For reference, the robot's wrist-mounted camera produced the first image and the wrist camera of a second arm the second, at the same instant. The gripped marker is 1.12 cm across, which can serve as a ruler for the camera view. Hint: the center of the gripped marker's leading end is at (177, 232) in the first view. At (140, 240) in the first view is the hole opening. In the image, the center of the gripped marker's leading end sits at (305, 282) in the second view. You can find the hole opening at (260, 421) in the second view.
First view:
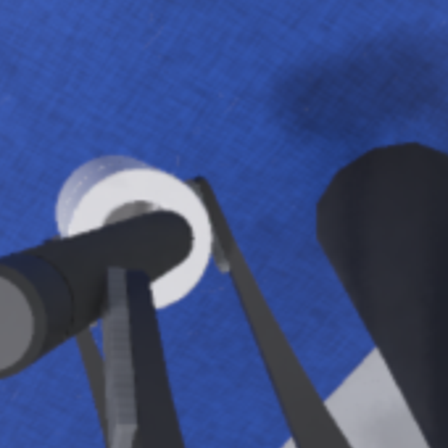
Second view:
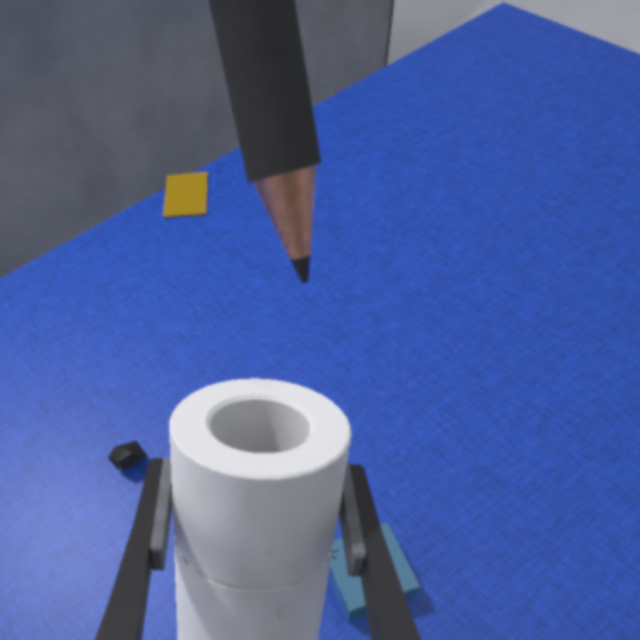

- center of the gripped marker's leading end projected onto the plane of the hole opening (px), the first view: (159, 218)
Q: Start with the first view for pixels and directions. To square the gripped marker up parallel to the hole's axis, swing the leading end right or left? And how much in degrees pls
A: left, 18°
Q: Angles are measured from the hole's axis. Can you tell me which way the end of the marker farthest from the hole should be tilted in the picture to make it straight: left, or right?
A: Right
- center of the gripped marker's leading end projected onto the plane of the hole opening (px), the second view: (292, 414)
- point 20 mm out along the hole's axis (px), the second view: (266, 316)
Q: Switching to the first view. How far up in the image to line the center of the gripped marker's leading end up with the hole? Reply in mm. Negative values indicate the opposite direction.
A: -4.9
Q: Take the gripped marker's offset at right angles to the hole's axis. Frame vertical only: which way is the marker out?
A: Toward the top
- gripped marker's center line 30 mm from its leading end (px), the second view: (264, 70)
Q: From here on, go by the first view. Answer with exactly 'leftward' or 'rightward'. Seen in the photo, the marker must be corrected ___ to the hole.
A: leftward
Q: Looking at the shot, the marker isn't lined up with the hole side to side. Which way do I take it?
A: Left
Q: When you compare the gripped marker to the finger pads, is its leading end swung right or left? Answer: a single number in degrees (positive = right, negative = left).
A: 18
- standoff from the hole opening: 24.8 mm
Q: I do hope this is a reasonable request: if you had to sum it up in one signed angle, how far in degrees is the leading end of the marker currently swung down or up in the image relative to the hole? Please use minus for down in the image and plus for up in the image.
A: -3°
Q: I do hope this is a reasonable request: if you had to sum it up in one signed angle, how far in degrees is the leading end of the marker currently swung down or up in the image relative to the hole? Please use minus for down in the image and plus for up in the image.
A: -3°
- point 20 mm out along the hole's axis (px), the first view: (152, 253)
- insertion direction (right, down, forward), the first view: [0.01, -0.11, 0.99]
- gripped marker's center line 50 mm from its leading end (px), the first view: (128, 255)
